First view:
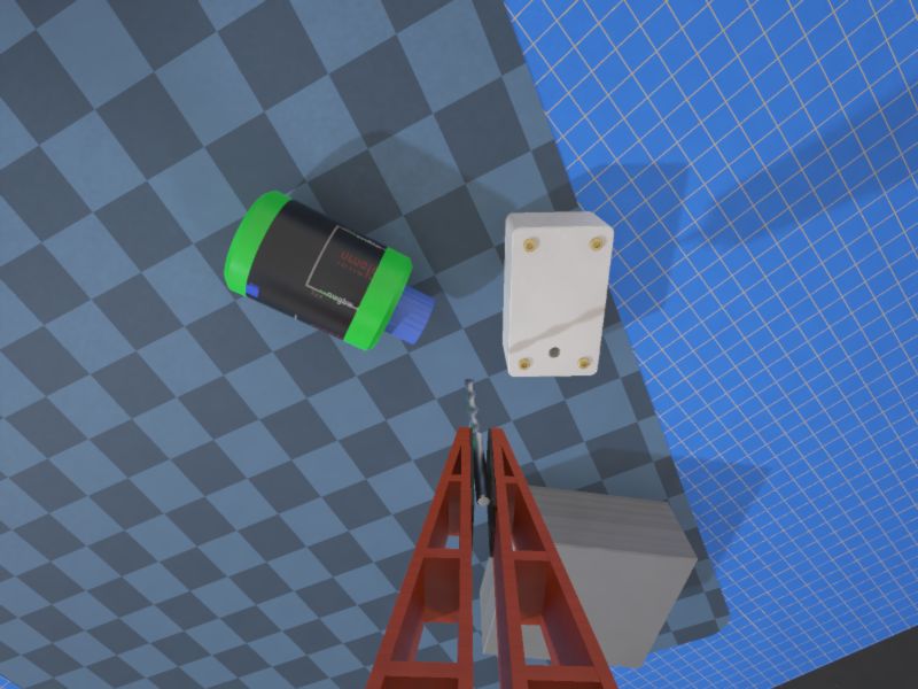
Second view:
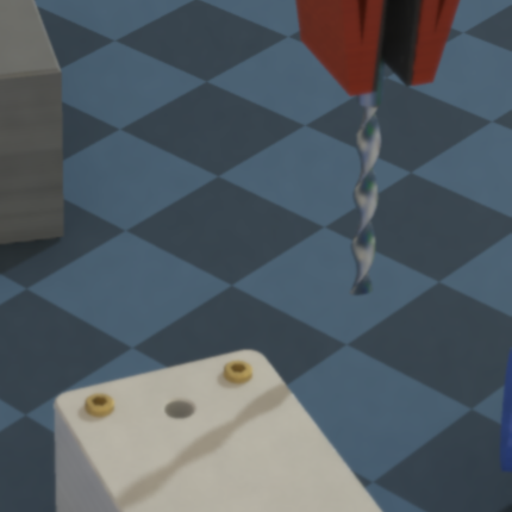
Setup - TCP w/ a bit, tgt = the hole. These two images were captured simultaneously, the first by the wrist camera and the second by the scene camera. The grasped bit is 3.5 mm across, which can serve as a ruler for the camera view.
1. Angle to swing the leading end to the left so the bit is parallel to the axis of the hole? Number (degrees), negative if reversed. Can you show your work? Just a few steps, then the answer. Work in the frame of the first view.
Leading end at (469, 380)
50 mm back along its center line: (481, 482)
If it were straight, that would be at (474, 481)
The difference has a component of 6.8 px to the right
At about 3.98 px/mm, that's 6.8 / 3.98 = 1.7 mm
Its rear end leans asin(1.7 / 50) = 2° that way, so its leading end points to the left
So: -2

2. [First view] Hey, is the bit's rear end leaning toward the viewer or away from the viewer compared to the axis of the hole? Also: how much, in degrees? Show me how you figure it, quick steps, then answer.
Leading end at (469, 380)
50 mm back along its center line: (481, 482)
If it were straight, that would be at (474, 481)
The difference has a component of 1.6 px away from the viewer
At about 3.14 px/mm, that's 1.6 / 3.14 = 0.5 mm
Its rear end leans asin(0.5 / 50) = 1° that way, so its leading end points toward the viewer
So: Away, 1°

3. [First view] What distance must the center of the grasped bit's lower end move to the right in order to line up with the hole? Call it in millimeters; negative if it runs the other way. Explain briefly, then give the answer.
Leading end at (469, 380), hole at (554, 353)
Gap along the axis ≈ 8.2 mm
Pushed straight in, it lands at (468, 369)
Its miss has a component of 87.6 px to the left
Scale that way ≈ 2.84 px/mm
Offset = 87.6 / 2.84 = 30.8 mm
So: +30.8
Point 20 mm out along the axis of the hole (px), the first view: (566, 381)
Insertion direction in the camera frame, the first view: [-0.01, -0.44, 0.90]
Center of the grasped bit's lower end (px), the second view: (361, 291)
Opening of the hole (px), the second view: (179, 408)
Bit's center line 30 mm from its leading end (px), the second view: (369, 109)
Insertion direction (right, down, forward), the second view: [0.05, 0.80, 0.60]
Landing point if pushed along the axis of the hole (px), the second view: (357, 338)
